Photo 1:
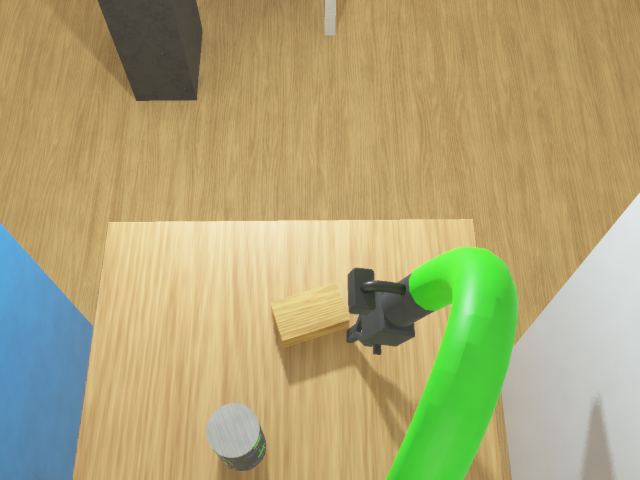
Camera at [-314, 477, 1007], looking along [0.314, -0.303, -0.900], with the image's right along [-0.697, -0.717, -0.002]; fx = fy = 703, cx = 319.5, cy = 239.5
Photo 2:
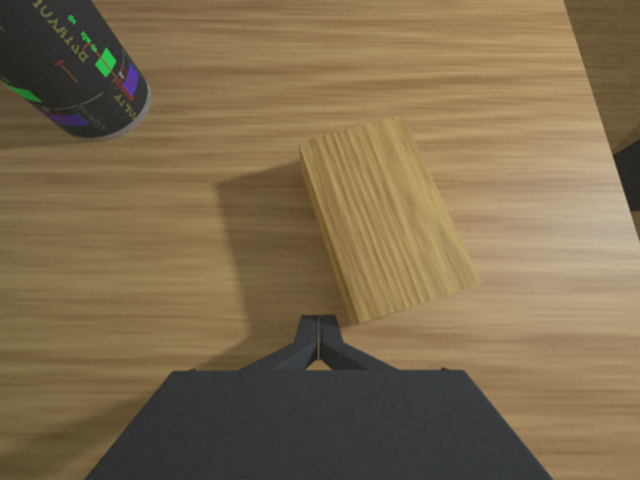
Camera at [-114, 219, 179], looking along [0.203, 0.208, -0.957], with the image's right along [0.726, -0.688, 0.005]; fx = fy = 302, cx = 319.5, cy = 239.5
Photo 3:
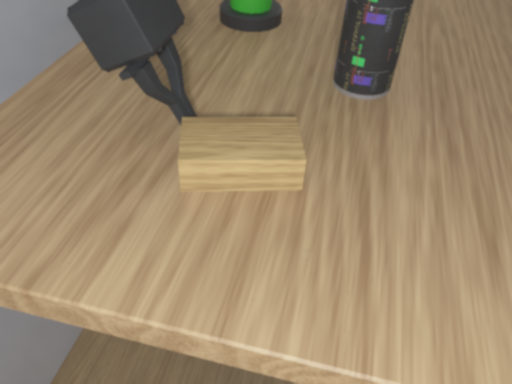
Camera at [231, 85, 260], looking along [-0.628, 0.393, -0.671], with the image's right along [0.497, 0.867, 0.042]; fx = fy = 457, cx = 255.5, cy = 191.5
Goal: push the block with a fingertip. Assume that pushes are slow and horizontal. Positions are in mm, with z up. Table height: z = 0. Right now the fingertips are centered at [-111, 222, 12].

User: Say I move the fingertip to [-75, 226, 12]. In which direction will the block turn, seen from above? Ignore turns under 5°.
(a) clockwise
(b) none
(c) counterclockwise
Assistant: c

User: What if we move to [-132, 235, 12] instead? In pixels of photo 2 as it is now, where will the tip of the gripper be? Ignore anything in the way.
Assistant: [271, 333]
